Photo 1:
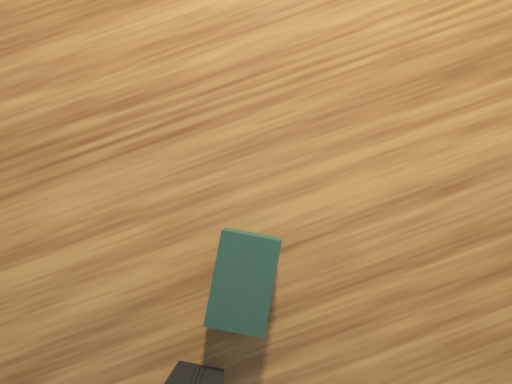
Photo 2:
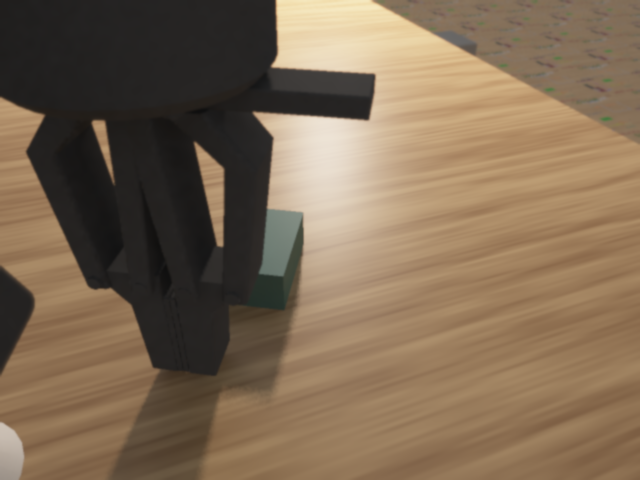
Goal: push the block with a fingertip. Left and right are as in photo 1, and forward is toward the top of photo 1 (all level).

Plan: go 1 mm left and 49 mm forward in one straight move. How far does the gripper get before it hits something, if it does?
About 25 mm
